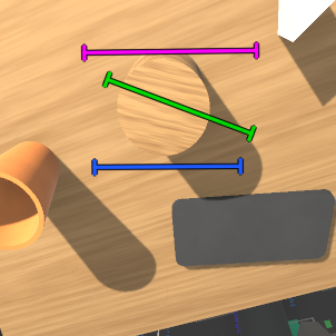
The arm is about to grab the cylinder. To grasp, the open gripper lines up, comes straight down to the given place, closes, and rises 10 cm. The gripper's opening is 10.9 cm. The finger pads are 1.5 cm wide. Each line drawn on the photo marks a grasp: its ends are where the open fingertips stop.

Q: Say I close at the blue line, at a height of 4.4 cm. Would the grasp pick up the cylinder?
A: No
